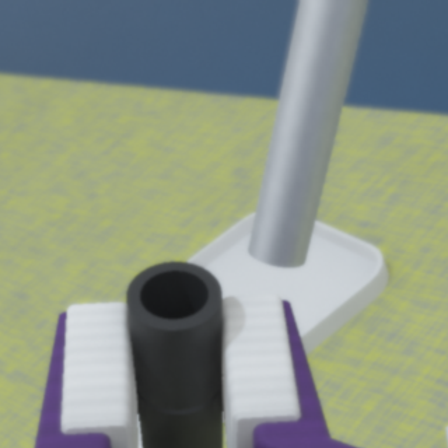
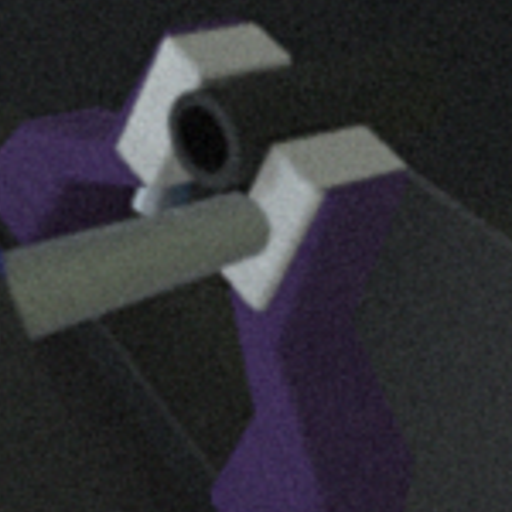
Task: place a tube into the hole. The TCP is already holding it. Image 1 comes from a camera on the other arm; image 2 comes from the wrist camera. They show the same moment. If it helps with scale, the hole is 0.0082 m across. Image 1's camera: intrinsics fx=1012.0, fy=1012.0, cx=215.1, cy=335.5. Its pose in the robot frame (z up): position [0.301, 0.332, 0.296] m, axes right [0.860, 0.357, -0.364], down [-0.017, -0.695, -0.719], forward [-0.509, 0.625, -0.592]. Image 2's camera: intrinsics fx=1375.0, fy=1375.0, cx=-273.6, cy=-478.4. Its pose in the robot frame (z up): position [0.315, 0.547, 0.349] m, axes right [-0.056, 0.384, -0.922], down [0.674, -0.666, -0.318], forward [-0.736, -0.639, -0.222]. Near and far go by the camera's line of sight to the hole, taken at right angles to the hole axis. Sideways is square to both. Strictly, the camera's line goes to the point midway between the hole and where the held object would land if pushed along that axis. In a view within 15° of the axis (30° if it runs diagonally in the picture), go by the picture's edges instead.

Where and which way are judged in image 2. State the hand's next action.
Swing the tube's rear end 23.1° further from the camera, pivoting on its leading end. Move the tube 10 mm toward the top of the picture and 7 mm further from the camera. Then guide it straight in.
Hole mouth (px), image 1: [174, 294]
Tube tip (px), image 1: [276, 255]
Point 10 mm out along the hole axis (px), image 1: [170, 231]
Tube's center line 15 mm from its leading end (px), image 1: [305, 128]
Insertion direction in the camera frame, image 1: [0.01, 0.67, 0.74]
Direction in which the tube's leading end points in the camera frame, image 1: [-0.18, 0.87, 0.45]
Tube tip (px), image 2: [241, 225]
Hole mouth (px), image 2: [202, 138]
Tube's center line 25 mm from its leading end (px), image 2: [152, 253]
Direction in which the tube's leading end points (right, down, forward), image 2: [0.64, 0.26, 0.72]
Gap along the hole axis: 6 mm
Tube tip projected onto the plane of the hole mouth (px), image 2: [273, 215]
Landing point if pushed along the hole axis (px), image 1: [275, 289]

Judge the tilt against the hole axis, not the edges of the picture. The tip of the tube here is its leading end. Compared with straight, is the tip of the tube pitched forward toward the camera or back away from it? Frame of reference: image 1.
The tip is pitched forward toward the camera.

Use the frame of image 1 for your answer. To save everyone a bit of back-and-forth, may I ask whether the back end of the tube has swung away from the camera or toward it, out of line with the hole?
Away

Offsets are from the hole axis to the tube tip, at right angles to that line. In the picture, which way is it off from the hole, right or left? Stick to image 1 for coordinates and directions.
right

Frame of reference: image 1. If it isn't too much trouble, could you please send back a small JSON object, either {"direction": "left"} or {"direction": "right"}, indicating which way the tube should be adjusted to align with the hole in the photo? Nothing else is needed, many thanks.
{"direction": "left"}
